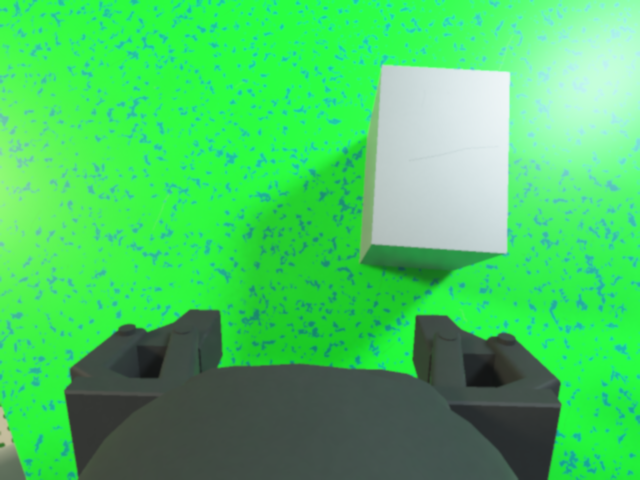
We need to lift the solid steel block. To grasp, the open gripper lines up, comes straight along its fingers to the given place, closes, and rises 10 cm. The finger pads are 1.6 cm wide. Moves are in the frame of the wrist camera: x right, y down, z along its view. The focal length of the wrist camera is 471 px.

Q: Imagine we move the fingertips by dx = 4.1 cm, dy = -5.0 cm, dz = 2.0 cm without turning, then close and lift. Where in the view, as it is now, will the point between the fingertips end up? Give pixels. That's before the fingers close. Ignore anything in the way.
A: (434, 181)

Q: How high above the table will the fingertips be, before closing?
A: 5.4 cm

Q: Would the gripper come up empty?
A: No.
